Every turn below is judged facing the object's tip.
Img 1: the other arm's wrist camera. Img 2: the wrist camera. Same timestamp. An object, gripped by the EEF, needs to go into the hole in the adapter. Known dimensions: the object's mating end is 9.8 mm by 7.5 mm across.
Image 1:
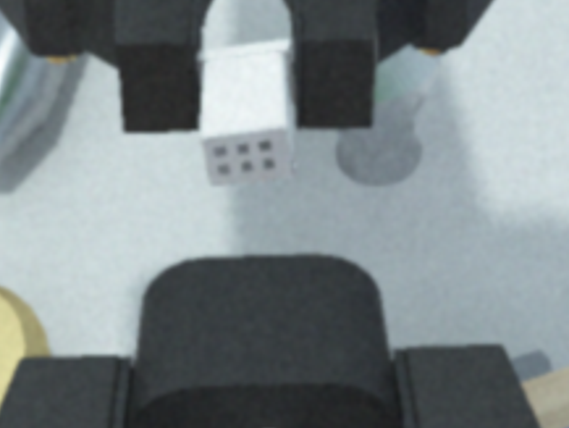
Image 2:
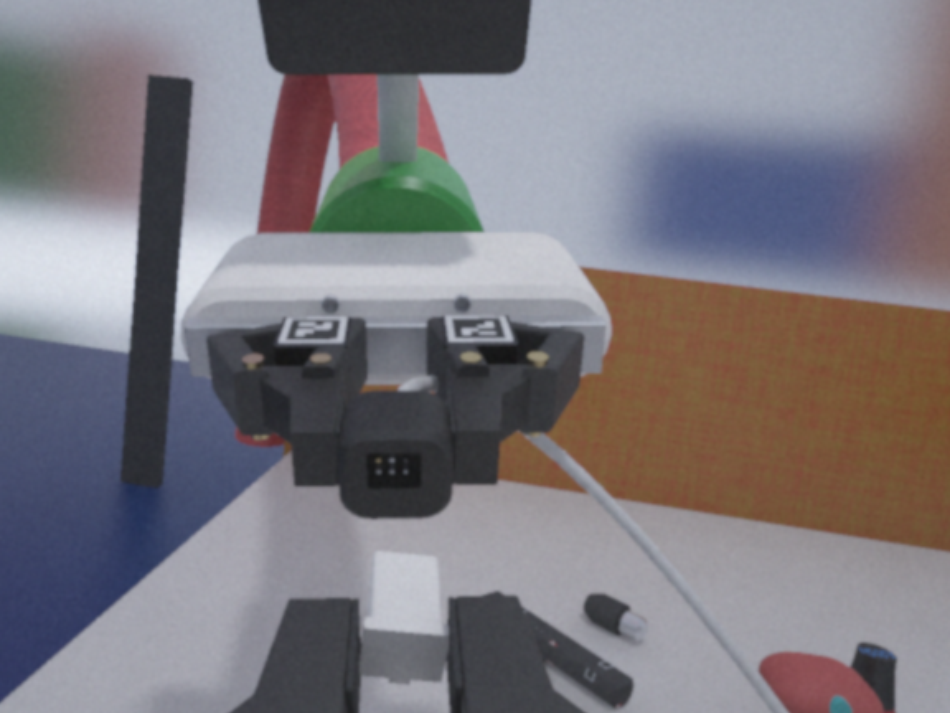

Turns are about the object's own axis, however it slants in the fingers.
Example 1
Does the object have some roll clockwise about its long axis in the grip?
No
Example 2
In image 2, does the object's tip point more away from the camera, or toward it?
Away
